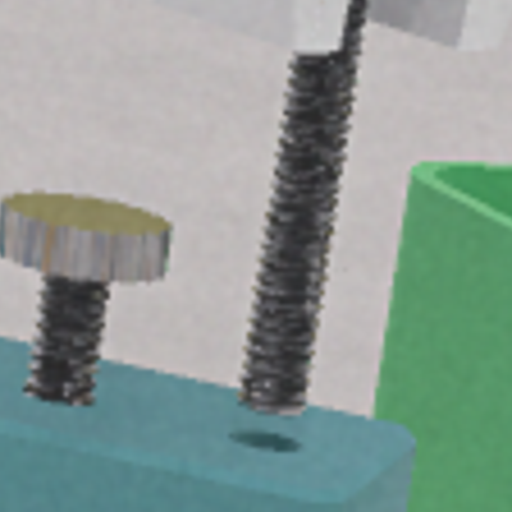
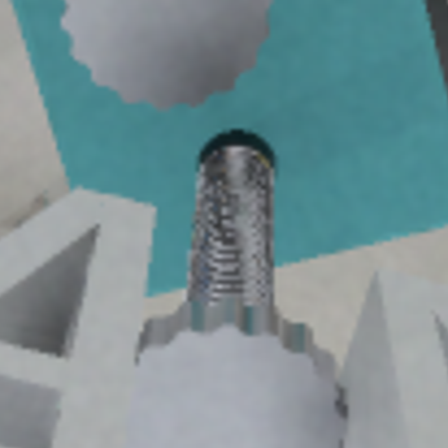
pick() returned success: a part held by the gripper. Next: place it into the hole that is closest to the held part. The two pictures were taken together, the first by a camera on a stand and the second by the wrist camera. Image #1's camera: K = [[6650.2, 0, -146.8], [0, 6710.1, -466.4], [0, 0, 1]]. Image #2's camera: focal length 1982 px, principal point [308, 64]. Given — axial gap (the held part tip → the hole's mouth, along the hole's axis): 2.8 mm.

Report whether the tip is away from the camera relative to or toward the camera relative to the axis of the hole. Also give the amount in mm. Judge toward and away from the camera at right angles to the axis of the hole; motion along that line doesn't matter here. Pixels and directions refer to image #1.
0.0 mm
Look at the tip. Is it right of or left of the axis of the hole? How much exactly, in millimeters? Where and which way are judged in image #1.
0.0 mm
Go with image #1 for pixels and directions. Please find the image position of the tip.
[270, 407]
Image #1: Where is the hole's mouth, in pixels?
[266, 441]
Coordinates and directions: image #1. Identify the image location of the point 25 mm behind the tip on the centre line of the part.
[317, 105]
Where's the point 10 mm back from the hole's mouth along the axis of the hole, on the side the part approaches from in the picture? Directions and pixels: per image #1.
[284, 320]
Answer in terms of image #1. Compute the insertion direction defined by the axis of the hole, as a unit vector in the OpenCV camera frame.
[-0.15, 0.98, 0.10]
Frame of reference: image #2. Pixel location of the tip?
[236, 179]
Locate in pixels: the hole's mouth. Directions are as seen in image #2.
[237, 167]
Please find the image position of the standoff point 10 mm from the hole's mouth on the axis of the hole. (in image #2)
[234, 215]
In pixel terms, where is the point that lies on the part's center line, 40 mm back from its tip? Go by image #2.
[223, 428]
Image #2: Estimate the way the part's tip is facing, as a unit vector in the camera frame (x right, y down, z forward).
[-0.02, -0.31, 0.95]
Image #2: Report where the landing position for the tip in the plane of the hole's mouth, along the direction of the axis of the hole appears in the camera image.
[237, 166]
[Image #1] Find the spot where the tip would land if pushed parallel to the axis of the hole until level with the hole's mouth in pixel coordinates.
[265, 440]
